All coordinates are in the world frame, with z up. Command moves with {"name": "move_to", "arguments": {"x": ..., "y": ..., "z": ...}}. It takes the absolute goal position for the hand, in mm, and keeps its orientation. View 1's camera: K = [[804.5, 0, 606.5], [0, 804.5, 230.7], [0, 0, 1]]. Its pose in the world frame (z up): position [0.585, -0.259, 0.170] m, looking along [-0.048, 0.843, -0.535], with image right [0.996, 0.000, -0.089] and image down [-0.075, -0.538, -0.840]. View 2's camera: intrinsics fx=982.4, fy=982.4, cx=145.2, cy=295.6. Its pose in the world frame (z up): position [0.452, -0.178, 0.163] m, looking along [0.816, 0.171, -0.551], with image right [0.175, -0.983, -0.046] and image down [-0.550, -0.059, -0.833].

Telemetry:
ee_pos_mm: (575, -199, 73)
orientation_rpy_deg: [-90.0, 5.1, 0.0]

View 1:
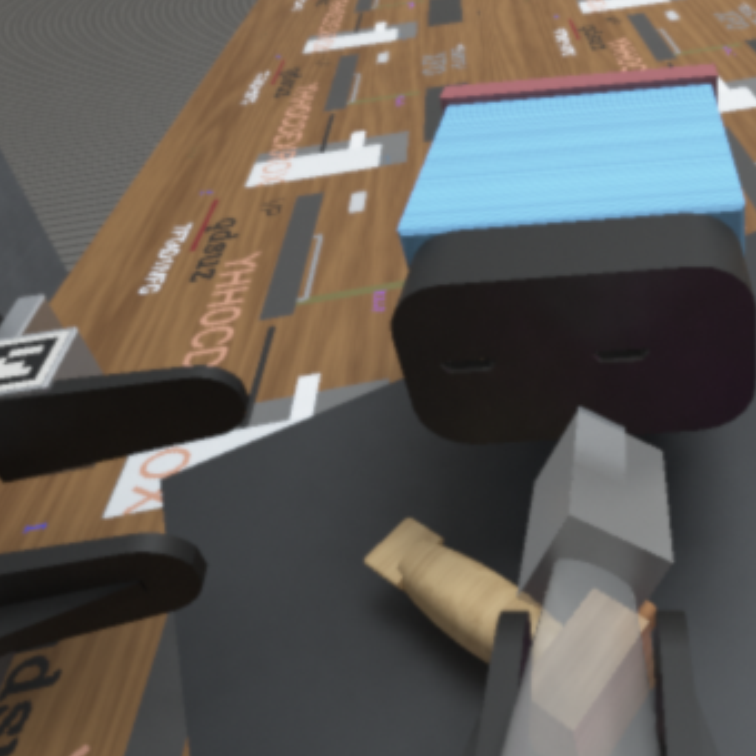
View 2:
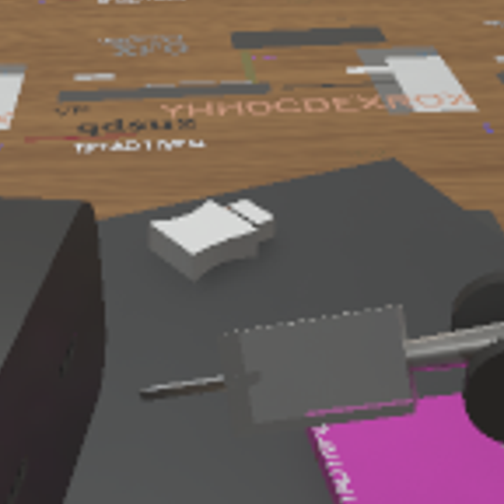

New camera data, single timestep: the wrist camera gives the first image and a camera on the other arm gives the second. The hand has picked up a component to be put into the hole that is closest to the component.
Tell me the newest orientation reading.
[-90.0, 5.1, 0.0]
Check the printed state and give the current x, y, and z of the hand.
(575, -199, 73)
